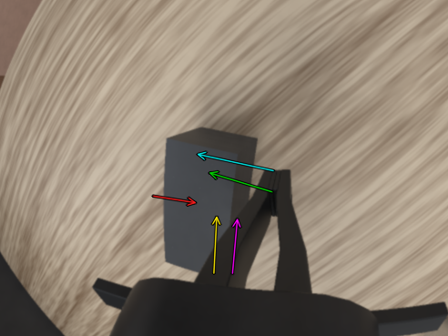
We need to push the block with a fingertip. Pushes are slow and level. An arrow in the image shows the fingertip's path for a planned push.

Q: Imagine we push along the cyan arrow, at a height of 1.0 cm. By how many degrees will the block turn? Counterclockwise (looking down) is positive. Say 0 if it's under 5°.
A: 39

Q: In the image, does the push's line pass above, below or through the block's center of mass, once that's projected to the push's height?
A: Above it

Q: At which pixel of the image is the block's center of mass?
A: [210, 200]

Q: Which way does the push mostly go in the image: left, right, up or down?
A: left
